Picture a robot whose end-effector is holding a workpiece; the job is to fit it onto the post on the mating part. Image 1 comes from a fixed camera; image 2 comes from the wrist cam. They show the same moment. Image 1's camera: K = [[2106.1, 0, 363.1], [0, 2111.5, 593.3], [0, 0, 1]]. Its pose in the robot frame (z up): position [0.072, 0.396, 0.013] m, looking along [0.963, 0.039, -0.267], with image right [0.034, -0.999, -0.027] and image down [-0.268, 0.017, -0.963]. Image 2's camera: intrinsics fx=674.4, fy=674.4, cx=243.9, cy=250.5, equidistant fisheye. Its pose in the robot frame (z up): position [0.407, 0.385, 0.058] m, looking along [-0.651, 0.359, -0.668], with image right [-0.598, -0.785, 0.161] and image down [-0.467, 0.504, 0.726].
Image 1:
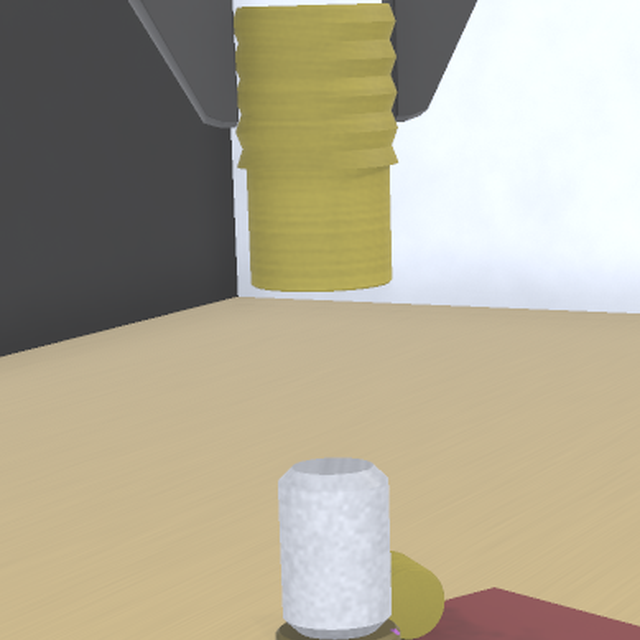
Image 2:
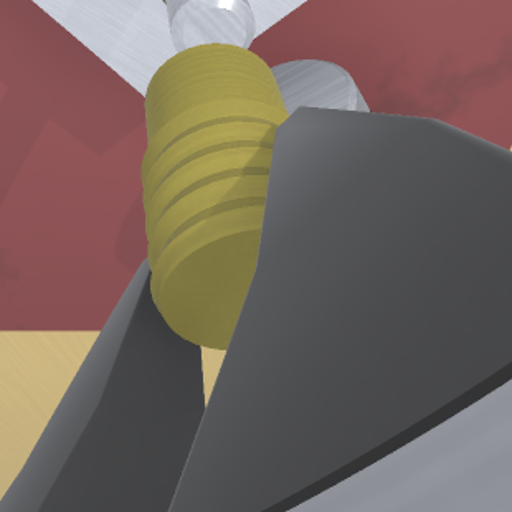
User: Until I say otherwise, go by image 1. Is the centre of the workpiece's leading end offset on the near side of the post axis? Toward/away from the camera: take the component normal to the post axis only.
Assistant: no
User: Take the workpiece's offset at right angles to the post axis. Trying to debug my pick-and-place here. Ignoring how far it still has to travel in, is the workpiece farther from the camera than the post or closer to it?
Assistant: Farther
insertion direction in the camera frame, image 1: [0.03, 0.96, 0.27]
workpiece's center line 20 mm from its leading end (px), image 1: [316, 132]
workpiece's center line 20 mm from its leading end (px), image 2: [232, 192]
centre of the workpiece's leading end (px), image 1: [321, 283]
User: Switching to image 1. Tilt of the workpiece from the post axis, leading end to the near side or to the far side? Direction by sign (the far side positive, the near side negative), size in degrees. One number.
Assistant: 0.0
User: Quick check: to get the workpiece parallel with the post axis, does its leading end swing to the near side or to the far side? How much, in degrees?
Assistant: 0.0 deg
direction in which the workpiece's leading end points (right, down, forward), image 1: [0.03, 0.96, 0.27]
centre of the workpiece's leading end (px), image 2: [211, 100]
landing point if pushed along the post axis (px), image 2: [194, 22]
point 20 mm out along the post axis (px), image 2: [231, 98]
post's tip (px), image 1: [332, 466]
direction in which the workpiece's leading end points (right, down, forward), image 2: [-0.16, -0.73, 0.67]
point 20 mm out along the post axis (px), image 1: [328, 319]
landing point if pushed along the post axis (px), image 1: [327, 459]
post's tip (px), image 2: [214, 35]
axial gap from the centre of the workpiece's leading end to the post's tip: 24 mm
